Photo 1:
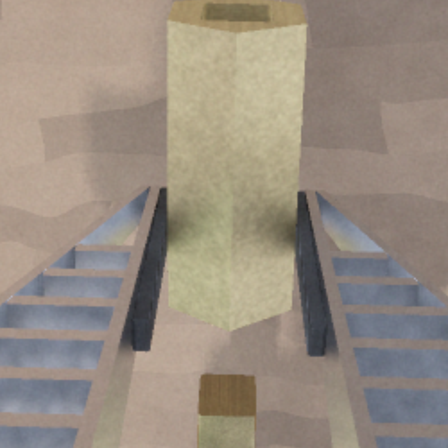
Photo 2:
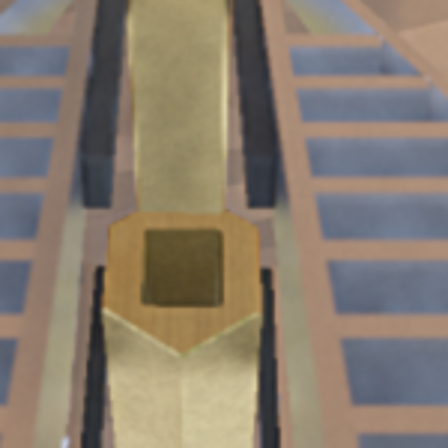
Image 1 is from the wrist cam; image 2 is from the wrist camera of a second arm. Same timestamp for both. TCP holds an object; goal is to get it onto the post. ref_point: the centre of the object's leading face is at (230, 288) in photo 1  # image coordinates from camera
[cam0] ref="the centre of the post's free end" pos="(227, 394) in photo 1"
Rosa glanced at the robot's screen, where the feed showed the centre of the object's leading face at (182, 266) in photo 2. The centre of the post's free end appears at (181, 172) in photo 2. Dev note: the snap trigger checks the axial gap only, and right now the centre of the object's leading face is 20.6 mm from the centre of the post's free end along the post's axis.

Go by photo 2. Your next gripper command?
It's lined up and straight, so guide it straight on.
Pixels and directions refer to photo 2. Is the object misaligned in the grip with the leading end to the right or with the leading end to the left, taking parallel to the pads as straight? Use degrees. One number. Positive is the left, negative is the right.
0
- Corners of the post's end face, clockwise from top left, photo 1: (200, 373), (255, 375), (256, 417), (197, 415)
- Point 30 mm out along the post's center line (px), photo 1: (231, 236)
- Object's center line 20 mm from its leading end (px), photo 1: (233, 174)
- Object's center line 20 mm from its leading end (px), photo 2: (183, 344)
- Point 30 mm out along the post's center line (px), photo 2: (183, 304)
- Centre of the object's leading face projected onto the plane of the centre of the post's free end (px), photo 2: (181, 172)
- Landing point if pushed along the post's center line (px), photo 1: (227, 394)
